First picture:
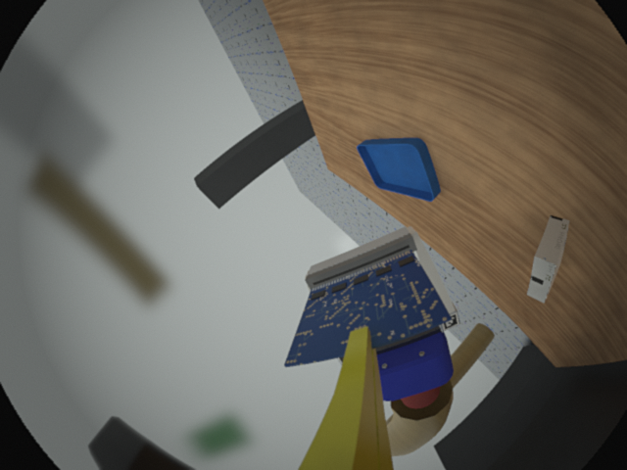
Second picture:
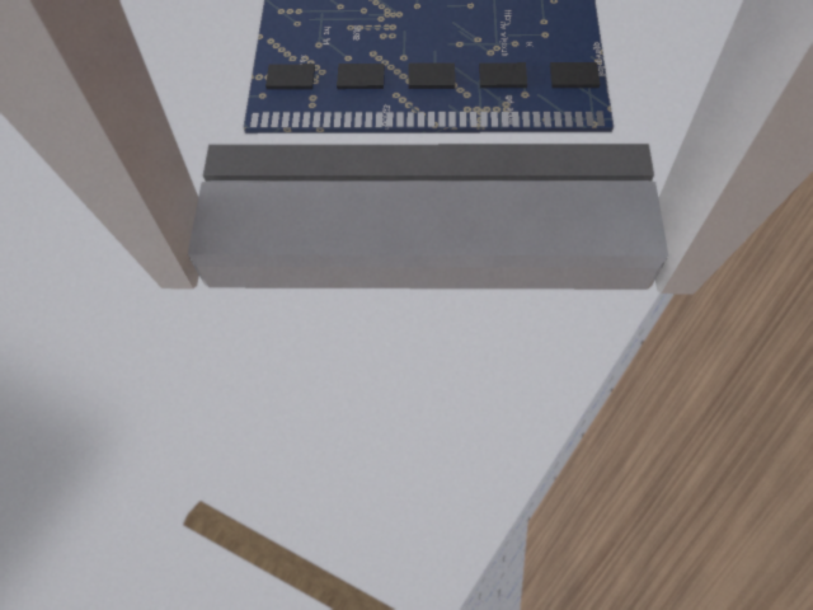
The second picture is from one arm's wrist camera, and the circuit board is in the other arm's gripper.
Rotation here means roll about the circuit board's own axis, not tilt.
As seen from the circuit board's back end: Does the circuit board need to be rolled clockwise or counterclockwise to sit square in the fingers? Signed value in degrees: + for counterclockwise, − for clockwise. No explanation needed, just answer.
0
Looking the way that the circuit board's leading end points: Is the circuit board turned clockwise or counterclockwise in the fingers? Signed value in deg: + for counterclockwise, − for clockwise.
0
